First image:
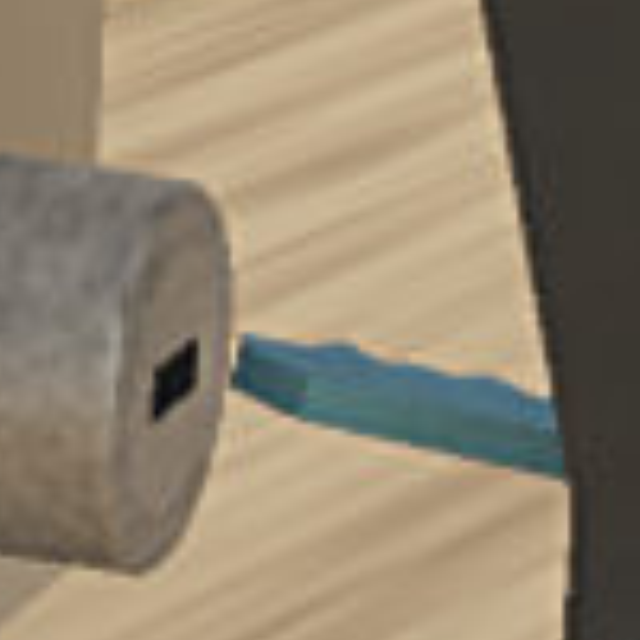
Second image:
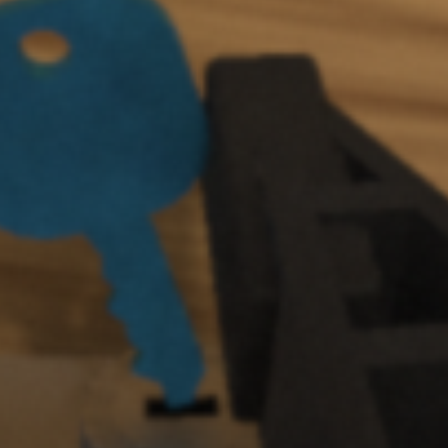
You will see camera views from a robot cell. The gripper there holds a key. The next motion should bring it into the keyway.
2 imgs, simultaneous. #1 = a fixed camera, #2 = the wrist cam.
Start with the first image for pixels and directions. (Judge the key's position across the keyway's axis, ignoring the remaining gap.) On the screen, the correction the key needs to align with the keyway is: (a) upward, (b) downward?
(b) downward
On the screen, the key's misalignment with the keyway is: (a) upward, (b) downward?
(a) upward
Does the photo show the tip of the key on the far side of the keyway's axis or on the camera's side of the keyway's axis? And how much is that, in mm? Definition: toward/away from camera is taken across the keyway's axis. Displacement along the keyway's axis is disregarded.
0.1 mm to the camera's side
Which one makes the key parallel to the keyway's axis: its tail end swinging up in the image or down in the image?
Up
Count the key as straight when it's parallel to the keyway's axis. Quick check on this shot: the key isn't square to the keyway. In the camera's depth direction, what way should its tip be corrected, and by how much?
Away from the camera, 21°
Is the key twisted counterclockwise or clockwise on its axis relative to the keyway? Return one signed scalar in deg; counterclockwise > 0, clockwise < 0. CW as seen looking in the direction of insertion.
1
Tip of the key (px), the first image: (236, 360)
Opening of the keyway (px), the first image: (173, 379)
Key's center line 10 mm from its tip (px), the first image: (454, 410)
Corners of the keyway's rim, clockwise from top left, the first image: (151, 370), (198, 332), (195, 389), (149, 427)
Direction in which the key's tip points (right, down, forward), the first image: [-0.97, -0.21, -0.14]
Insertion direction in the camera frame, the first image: [-0.96, -0.16, 0.23]
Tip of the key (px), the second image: (180, 397)
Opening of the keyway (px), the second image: (181, 407)
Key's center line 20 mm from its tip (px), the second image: (108, 215)
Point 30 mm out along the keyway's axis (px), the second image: (200, 149)
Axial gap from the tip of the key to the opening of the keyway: 2.8 mm
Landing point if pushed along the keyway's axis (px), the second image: (178, 417)
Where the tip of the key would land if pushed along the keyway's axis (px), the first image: (177, 352)
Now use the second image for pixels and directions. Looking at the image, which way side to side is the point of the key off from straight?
Right
